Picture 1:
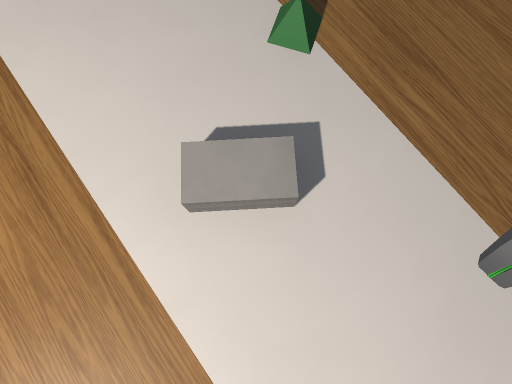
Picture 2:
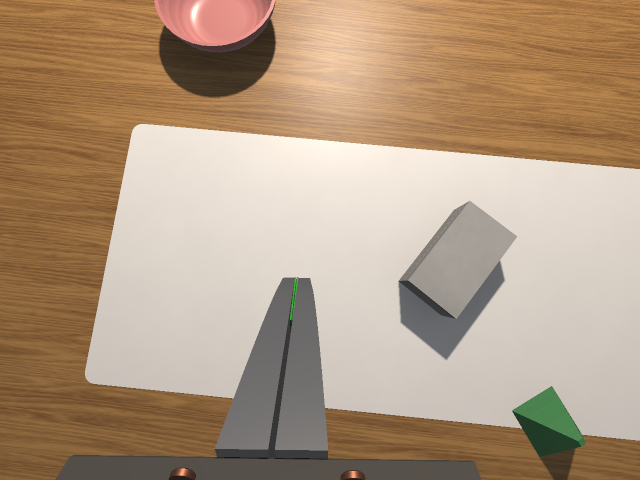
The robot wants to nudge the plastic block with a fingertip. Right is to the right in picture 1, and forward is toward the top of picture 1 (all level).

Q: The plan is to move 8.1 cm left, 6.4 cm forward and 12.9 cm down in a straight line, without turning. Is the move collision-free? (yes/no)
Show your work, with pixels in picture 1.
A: Path of the gripper's tip: (489, 272) to (260, 191)
Height above the table: 13.8 cm to 0.9 cm
After 13.5 cm, a finger hits the plastic block at (283, 197).
Answer: no
